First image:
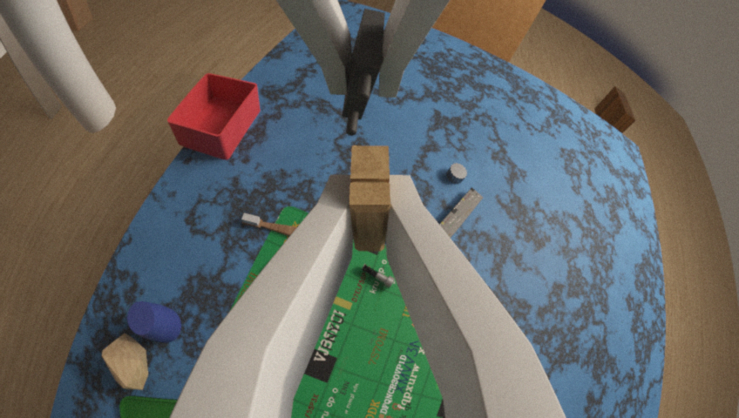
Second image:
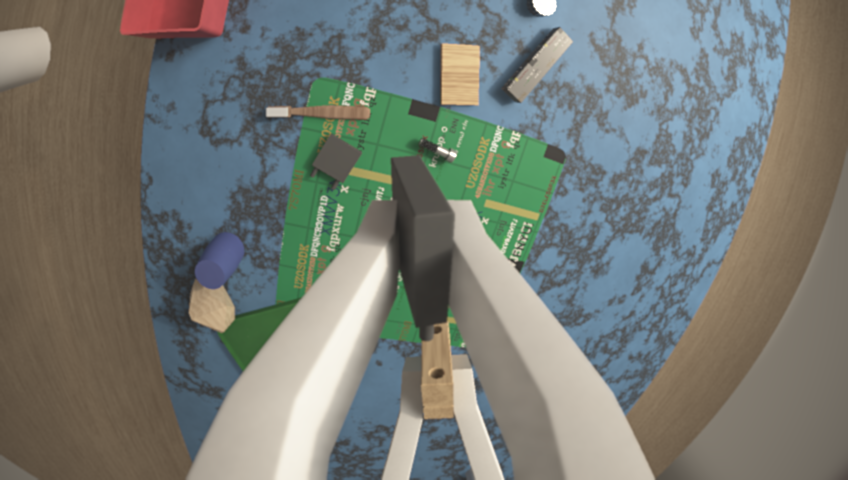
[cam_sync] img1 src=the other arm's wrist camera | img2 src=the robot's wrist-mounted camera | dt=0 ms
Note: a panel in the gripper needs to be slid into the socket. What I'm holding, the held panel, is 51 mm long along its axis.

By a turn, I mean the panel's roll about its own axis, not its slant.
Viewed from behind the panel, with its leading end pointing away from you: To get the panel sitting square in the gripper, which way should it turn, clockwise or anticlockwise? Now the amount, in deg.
clockwise, 13 degrees
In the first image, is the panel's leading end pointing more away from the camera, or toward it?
toward
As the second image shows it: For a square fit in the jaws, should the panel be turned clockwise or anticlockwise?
clockwise
